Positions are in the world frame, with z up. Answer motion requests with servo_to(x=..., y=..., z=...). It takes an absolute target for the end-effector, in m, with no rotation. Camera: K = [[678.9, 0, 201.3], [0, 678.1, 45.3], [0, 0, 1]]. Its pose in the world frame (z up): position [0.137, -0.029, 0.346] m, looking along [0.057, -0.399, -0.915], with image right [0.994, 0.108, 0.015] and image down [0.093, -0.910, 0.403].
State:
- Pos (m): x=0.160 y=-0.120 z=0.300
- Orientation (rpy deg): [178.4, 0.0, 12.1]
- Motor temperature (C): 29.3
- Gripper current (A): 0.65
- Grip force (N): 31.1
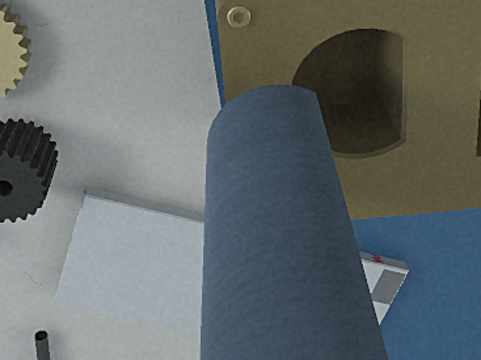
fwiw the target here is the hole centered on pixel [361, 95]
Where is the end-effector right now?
x=0.160 y=-0.120 z=0.300
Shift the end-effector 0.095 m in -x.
servo_to(x=0.065, y=-0.120, z=0.300)
